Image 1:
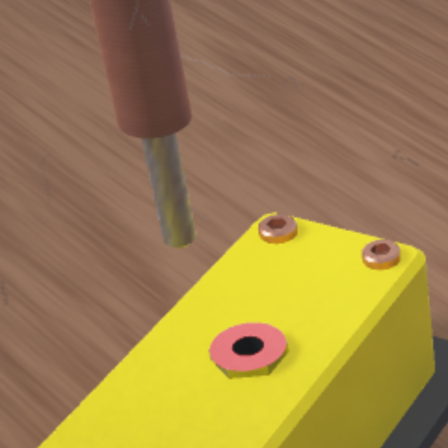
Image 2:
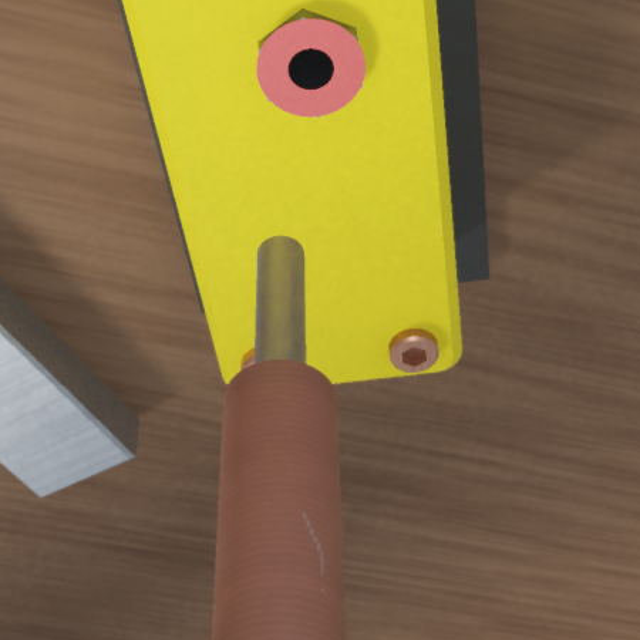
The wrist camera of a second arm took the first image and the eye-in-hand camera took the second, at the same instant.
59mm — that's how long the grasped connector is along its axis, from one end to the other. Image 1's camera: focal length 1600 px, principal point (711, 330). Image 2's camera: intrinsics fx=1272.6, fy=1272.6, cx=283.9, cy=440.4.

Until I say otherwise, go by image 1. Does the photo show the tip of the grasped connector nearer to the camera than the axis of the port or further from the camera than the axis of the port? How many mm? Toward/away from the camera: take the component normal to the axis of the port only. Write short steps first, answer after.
Image 1: tip at (180, 241), port at (248, 346)
Image 2: tip at (280, 250), port at (310, 69)
Let g be the gap along the axis, d the offset away from image 1's camera, and s the offset to the right in image 1
s ≈ -5.7 mm
In image 1 it looks 14.4 mm out along the axis: 0.77 g + 0.63 d + 0.01 s = 14.4
In image 2 it looks 14.5 mm out along the axis: 0.51 g - 0.61 d - 0.61 s = 14.5
Solving: g = 19.9 mm, d = -1.4 mm
Answer: nearer, 1.4 mm
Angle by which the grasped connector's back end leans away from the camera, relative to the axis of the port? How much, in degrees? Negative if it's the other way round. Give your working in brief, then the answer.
If it were straight, the grasped connector would be seen about 55° from end-on
It's seen about 55° from end-on
Its back end leans 55 - 55 = 0°
Answer: 0
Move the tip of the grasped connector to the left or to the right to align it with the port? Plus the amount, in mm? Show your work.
Tip at (180, 241), port at (248, 346)
Gap along the axis ≈ 20.0 mm
Pushed straight in, it lands at (205, 361)
Its miss has a component of 44.5 px to the left
Scale that way ≈ 7.8 px/mm
Offset = 44.5 / 7.8 = 5.7 mm
Answer: right, 5.7 mm
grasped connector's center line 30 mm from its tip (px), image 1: (136, 28)
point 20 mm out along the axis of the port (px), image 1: (225, 226)
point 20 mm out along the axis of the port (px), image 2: (314, 199)
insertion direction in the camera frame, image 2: [0.00, -0.73, 0.69]
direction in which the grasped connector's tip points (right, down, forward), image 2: [0.00, -0.73, 0.69]
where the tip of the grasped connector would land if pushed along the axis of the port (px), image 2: (281, 119)
